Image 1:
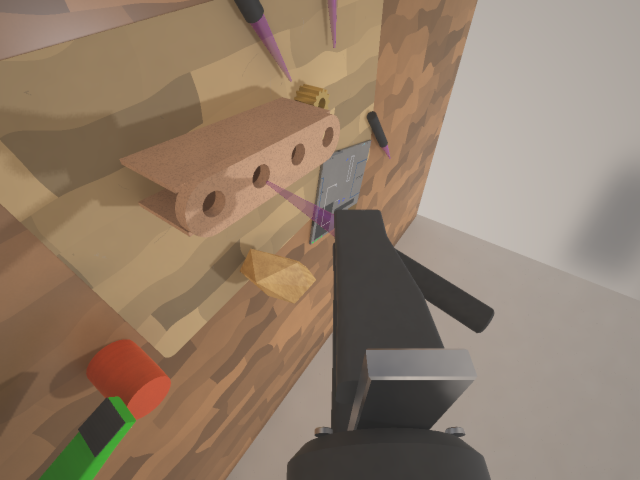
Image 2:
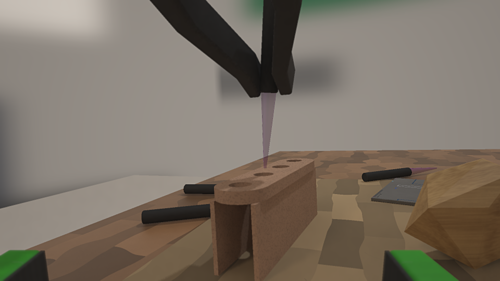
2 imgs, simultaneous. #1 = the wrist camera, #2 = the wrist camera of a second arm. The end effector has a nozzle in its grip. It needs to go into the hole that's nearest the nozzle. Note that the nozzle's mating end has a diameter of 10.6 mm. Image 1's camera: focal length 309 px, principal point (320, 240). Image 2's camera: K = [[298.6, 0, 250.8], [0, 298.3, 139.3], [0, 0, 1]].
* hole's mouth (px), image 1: (261, 176)
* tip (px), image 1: (267, 182)
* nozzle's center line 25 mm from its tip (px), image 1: (299, 202)
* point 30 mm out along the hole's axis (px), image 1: (301, 193)
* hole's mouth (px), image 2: (263, 174)
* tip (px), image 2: (265, 167)
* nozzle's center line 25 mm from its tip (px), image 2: (266, 134)
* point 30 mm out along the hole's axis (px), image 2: (261, 133)
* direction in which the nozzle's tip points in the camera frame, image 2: [-0.04, 0.99, 0.17]
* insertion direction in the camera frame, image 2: [0.05, 1.00, 0.06]
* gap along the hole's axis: 4.8 mm
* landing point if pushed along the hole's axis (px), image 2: (265, 174)
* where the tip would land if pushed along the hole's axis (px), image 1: (261, 179)

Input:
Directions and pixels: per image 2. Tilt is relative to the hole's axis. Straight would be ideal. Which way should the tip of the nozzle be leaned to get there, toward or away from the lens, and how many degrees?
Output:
Toward the lens, 5.8°

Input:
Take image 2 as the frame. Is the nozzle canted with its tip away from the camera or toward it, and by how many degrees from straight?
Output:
Tip away from the camera, 5.8°

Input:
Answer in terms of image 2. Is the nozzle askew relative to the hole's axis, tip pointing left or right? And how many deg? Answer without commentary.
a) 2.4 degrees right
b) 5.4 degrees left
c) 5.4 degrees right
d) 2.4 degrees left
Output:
b

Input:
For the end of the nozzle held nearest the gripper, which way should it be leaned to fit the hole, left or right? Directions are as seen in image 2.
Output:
left

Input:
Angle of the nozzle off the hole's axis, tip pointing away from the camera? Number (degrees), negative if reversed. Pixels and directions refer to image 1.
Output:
-2.4

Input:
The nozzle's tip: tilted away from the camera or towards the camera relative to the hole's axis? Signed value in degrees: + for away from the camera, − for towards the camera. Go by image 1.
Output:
-2.4
